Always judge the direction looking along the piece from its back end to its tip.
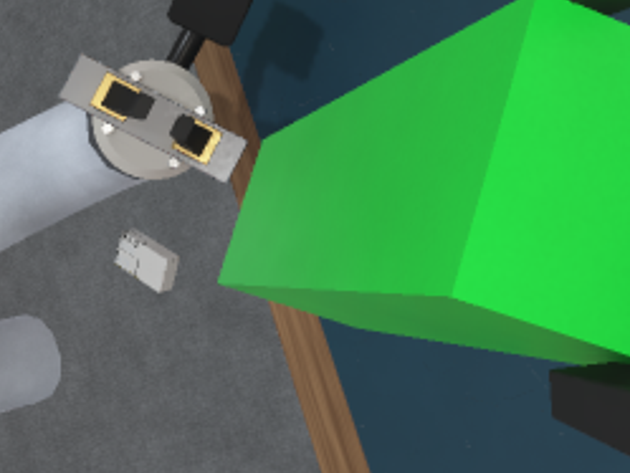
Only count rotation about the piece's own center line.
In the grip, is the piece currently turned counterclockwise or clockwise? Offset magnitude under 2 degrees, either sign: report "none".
clockwise
